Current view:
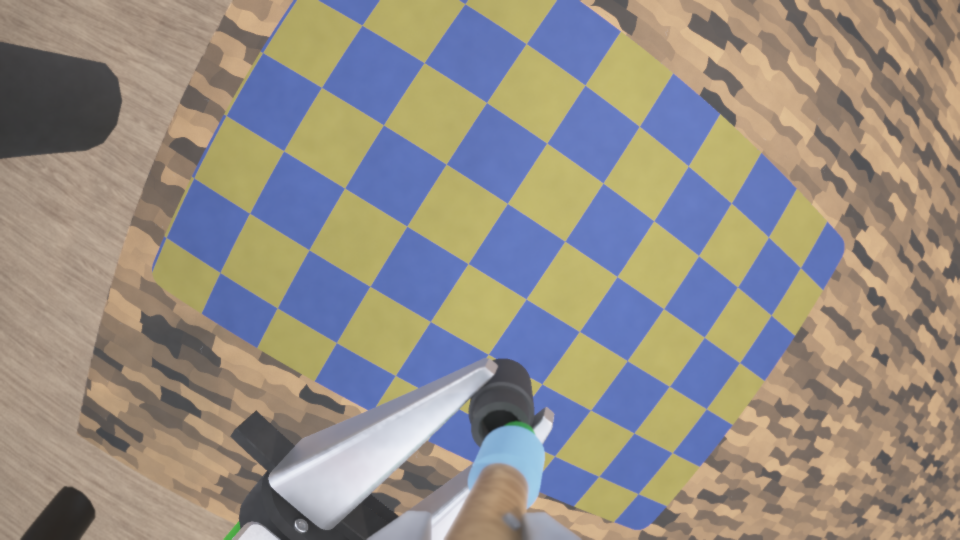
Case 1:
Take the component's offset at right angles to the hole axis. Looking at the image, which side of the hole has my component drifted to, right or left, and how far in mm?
Right, 4.0 mm

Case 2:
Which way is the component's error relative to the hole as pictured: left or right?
Right

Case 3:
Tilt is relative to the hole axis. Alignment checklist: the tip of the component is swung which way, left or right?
right
